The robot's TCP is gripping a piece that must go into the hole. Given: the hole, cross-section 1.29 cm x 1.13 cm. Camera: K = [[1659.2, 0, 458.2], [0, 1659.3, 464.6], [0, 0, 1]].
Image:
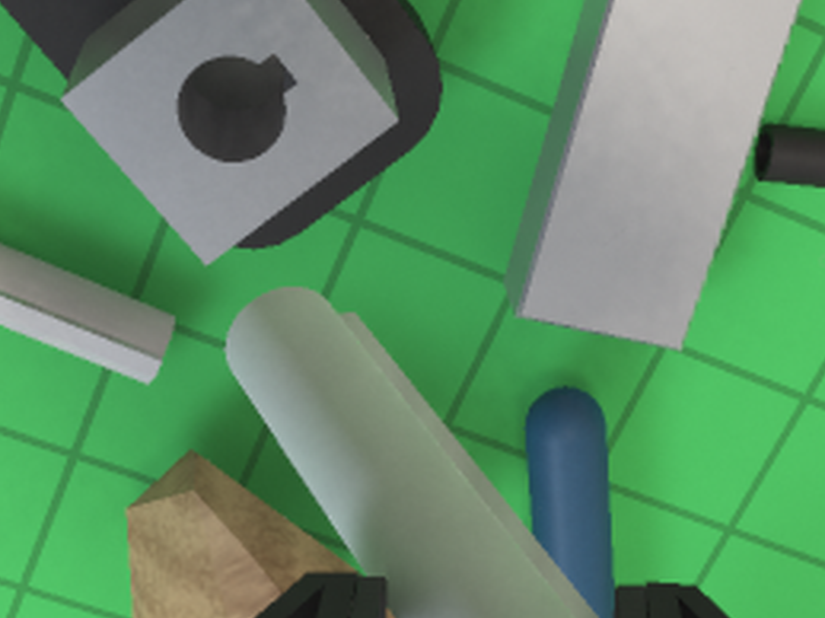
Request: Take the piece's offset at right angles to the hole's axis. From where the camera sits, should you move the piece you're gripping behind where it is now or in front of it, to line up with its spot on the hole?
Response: In front

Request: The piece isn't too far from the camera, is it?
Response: Yes, it is.

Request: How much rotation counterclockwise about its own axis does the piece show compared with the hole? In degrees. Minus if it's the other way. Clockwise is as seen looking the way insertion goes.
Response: -37

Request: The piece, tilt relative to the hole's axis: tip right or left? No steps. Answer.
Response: Left

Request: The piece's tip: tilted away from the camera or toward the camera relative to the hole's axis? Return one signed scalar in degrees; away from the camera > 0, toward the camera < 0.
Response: -9

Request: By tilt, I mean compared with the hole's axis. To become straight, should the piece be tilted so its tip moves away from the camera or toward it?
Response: It should be tilted so its tip moves away from the camera.

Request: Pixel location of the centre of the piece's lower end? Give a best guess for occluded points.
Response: [281, 338]

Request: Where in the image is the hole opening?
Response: [231, 110]

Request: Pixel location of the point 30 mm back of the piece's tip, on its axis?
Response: [436, 553]

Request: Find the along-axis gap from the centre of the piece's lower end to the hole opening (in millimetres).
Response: 43.5 mm

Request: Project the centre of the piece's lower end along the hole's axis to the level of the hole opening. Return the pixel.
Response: [280, 178]

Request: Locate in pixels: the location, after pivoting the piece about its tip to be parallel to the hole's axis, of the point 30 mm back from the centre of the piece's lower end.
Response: [283, 513]
